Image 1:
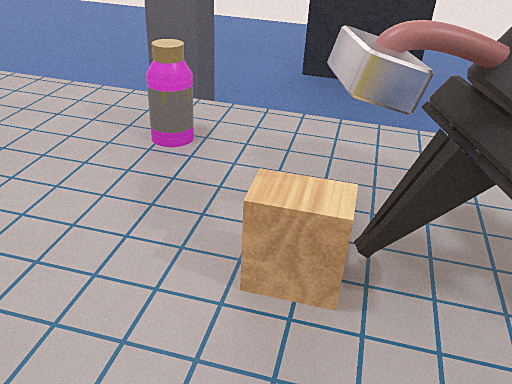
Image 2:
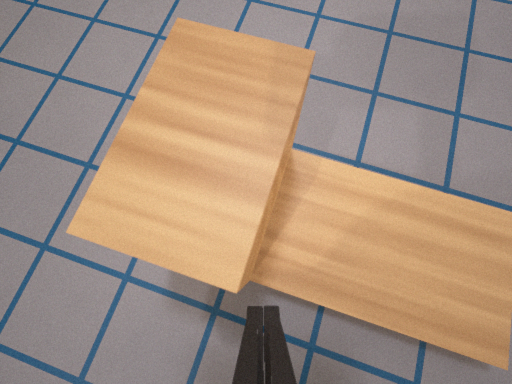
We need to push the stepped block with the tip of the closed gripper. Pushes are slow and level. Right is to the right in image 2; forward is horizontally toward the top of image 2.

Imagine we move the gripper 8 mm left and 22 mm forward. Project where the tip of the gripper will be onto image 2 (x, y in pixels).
(241, 254)

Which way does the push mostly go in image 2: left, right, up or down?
up

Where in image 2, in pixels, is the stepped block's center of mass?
(276, 202)

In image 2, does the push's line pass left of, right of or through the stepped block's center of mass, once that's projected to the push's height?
Left of it

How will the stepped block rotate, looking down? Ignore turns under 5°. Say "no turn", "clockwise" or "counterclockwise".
clockwise

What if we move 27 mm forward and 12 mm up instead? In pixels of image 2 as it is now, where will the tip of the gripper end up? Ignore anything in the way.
(262, 239)
